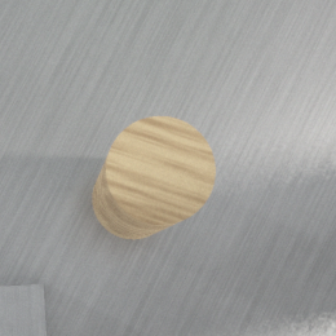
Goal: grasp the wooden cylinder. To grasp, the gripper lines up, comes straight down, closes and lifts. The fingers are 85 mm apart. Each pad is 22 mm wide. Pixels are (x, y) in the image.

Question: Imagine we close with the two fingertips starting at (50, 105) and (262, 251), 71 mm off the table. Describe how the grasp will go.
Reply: It's held firmly, and lifts cleanly.
